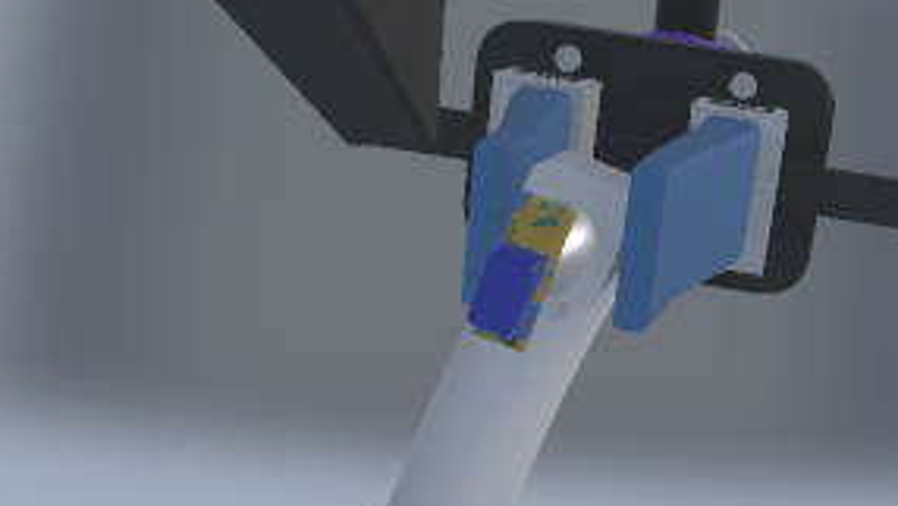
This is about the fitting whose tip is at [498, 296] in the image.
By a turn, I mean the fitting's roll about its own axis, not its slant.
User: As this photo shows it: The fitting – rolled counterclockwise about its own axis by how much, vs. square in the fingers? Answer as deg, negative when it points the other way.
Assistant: -13.9
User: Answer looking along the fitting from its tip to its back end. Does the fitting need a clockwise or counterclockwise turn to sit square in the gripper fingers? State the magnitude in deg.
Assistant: counterclockwise, 13.9°
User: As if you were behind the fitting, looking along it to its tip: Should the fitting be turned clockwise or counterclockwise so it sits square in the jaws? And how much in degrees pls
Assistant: clockwise, 13.9°
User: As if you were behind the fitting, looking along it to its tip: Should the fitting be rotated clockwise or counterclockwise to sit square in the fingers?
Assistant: clockwise
